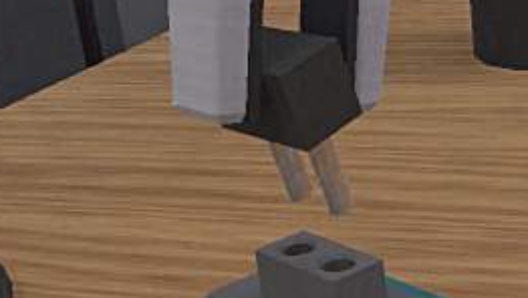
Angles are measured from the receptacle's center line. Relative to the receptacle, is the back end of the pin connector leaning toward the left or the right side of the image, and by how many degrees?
Toward the left side, 12 degrees
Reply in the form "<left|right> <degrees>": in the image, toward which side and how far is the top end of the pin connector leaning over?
left 12
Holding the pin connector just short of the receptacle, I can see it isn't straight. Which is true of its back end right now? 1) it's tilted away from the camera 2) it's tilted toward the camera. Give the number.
2
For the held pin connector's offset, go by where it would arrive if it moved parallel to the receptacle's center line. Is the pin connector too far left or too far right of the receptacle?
right
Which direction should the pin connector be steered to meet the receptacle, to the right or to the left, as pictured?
It should be steered to the left.
